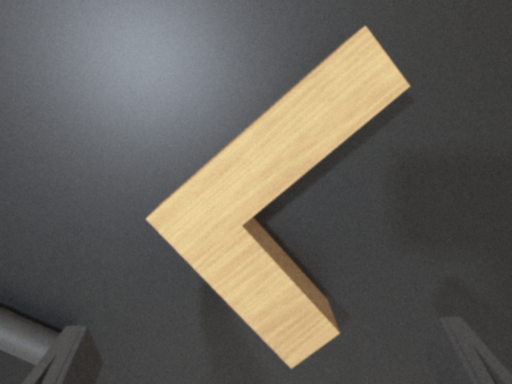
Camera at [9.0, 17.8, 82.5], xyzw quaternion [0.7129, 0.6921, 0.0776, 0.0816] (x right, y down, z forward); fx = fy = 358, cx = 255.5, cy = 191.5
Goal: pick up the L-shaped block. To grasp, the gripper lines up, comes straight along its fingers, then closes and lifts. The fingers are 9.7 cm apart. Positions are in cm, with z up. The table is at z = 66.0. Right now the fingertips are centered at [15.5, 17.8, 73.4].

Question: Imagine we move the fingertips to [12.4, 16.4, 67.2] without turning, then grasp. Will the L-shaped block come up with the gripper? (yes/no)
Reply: yes
